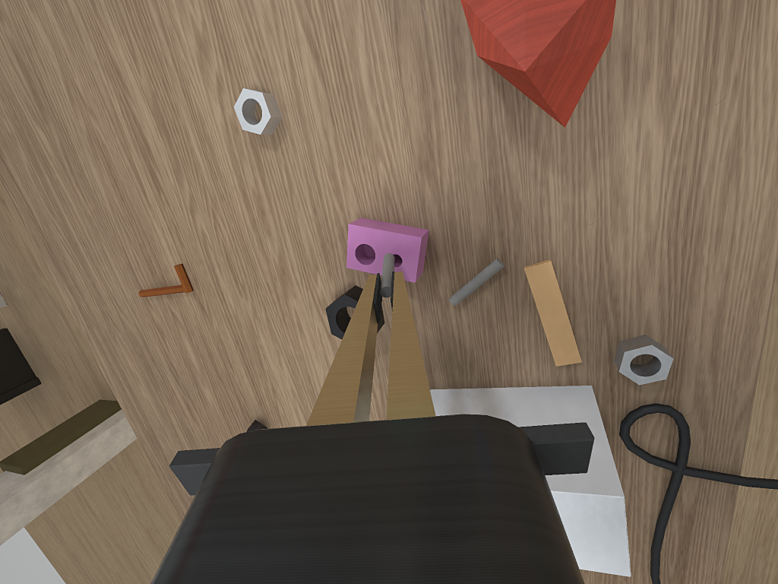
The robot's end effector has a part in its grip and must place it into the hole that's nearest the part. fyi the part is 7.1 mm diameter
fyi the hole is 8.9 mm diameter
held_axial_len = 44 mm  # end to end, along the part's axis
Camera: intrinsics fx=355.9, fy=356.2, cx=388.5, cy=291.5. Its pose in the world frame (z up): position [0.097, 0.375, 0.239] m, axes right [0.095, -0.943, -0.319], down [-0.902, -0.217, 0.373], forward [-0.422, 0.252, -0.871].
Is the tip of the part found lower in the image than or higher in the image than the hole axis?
higher
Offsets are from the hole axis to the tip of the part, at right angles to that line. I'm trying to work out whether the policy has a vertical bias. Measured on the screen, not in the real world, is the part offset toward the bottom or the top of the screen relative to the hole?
Top
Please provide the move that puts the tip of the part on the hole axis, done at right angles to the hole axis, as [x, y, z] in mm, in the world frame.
[-3.3, -2.9, 0.0]
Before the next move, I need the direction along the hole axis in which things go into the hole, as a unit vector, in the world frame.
[0.00, 0.00, -1.00]
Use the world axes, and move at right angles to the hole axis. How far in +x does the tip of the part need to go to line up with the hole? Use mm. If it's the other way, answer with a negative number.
-3.3
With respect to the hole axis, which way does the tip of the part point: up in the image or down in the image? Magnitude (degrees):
up, 7°
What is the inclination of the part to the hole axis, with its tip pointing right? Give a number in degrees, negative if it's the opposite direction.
-17
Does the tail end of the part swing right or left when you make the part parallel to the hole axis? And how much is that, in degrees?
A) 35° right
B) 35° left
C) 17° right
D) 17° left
D
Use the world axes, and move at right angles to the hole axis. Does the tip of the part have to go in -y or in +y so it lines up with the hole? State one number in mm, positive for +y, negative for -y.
-2.9
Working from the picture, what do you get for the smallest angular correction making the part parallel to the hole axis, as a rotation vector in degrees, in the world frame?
[-17, 5, 0]
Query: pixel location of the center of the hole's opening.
(395, 260)
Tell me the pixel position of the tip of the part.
(389, 258)
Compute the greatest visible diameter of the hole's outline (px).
13 px
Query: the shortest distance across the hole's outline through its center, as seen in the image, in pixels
12 px
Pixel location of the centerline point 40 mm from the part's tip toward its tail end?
(386, 288)
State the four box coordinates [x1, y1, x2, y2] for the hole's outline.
[389, 254, 402, 267]
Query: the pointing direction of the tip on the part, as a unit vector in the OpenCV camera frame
[0.03, -0.50, 0.87]
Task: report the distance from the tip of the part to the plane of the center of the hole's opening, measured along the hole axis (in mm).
6.4 mm
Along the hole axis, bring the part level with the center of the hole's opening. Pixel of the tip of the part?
(392, 255)
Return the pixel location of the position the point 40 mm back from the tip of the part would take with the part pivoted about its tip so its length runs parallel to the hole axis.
(366, 279)
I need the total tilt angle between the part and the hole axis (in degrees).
18°
